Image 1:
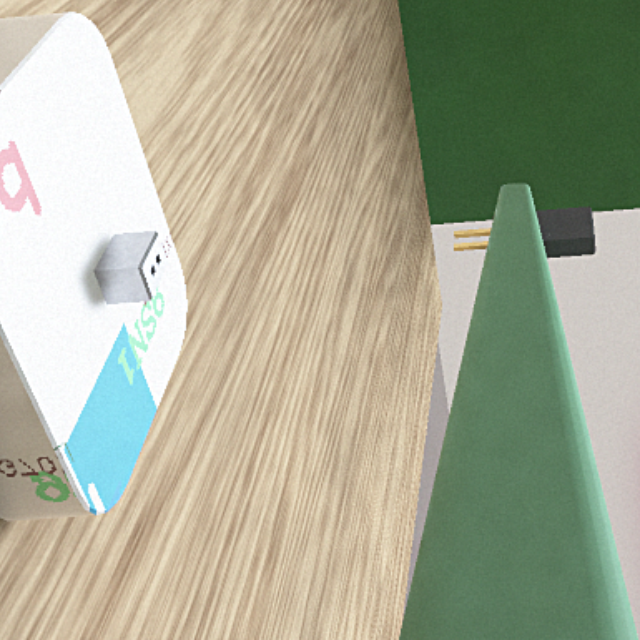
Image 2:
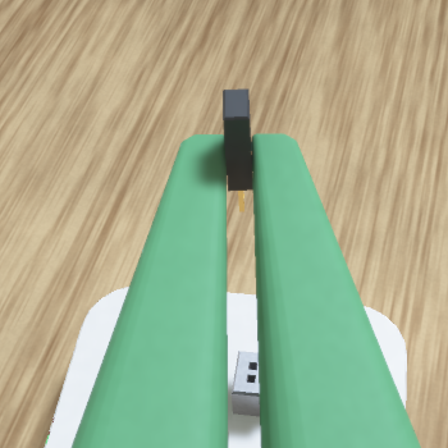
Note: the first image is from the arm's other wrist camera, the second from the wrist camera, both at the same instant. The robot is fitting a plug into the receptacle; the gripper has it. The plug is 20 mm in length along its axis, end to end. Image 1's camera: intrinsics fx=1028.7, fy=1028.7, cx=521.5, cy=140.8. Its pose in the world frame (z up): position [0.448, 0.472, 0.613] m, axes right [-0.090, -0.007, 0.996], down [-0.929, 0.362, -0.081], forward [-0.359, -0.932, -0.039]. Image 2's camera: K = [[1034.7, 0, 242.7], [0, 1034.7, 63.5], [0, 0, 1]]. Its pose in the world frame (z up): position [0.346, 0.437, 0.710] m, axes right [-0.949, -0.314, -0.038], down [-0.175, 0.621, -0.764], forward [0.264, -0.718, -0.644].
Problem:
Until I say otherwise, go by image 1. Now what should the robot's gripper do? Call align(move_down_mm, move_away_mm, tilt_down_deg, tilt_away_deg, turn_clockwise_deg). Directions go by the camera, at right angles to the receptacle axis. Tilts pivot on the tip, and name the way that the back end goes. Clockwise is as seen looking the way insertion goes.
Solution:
align(0.1, 0.0, 0, 0, 9)

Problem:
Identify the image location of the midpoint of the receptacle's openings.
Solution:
[155, 265]

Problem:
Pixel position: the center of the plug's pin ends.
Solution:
[454, 241]

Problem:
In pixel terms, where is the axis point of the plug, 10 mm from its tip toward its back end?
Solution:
[524, 235]

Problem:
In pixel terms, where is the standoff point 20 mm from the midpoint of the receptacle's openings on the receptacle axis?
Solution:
[292, 254]

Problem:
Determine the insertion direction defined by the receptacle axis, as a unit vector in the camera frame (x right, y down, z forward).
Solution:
[-1.00, 0.08, 0.04]

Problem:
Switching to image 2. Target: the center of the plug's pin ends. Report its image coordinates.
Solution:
[241, 203]

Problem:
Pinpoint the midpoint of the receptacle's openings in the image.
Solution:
[252, 372]

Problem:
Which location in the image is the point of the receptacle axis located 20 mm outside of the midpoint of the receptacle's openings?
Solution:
[248, 301]

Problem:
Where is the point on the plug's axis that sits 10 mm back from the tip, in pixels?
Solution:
[239, 155]

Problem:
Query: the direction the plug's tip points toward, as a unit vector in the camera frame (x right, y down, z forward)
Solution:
[0.04, 0.76, 0.64]

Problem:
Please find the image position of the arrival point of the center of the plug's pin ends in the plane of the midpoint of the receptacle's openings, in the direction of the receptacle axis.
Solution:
[251, 371]

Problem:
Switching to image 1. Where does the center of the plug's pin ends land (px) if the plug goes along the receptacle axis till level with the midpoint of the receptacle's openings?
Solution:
[155, 264]
